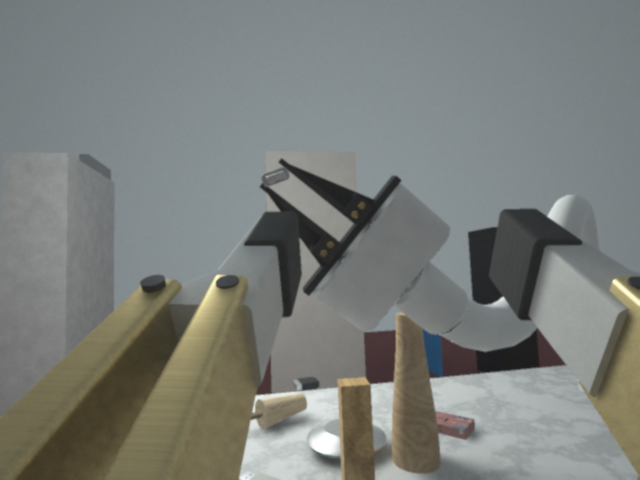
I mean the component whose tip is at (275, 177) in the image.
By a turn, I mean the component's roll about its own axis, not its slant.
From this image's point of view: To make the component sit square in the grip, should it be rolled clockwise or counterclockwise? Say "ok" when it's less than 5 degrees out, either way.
Counterclockwise
